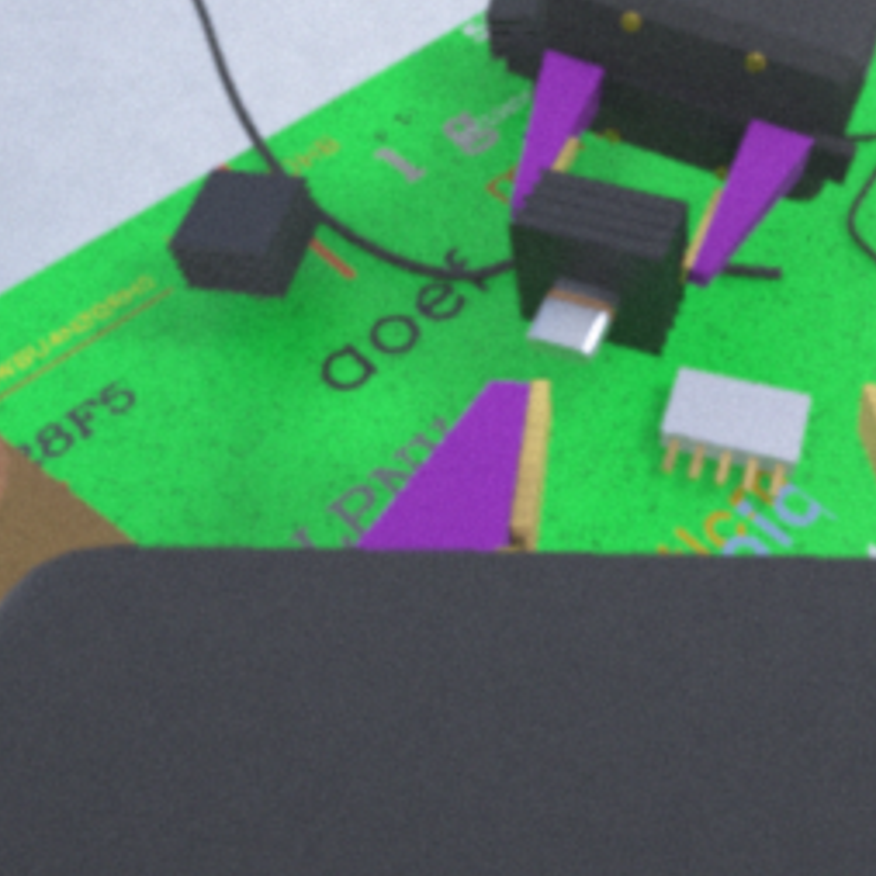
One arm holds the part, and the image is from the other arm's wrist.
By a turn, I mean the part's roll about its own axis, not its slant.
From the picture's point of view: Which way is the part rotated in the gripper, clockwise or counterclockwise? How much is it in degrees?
counterclockwise, 8°
